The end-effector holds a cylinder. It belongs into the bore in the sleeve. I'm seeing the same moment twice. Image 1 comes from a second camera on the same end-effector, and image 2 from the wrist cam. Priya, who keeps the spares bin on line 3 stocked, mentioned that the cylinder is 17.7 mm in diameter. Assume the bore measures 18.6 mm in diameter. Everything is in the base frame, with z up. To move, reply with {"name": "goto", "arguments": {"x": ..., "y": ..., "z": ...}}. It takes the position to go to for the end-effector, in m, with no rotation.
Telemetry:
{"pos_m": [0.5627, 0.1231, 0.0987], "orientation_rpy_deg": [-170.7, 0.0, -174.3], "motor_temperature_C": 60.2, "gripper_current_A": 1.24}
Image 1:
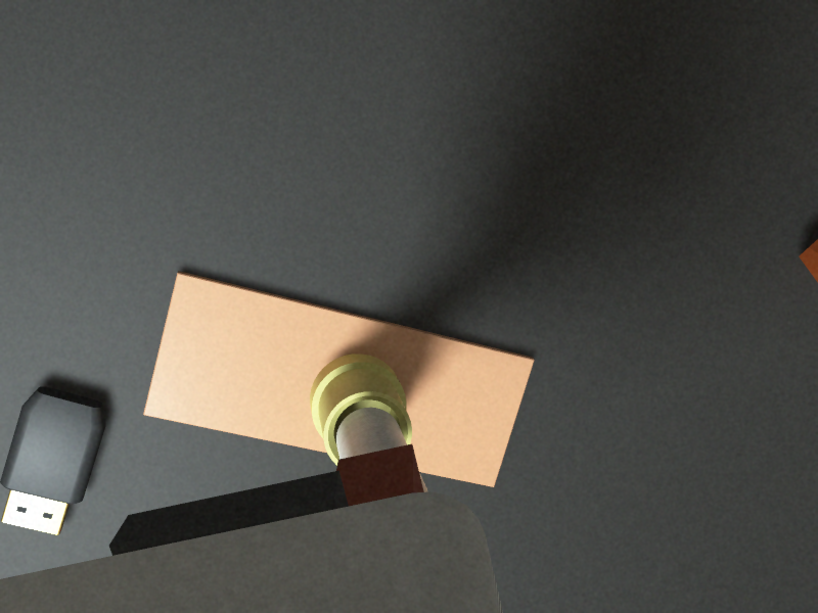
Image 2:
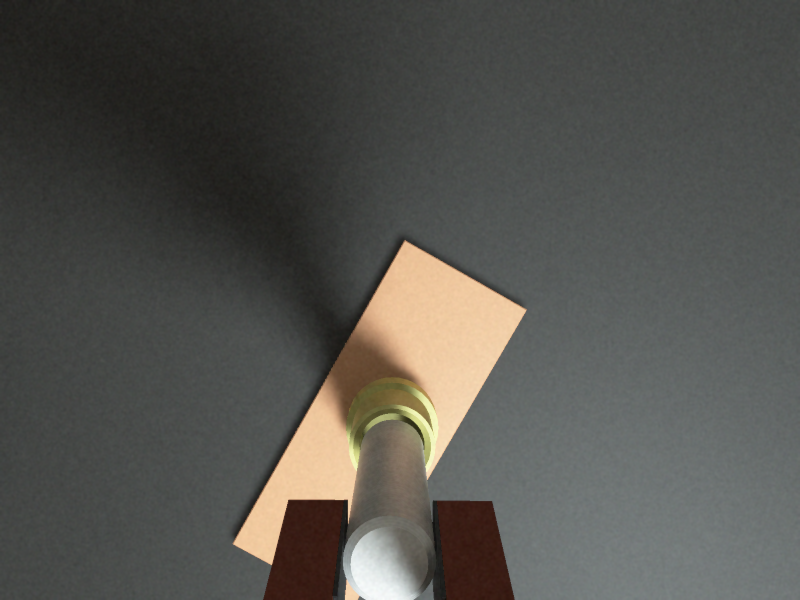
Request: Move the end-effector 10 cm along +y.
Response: {"name": "goto", "arguments": {"x": 0.5627, "y": 0.2231, "z": 0.0987}}
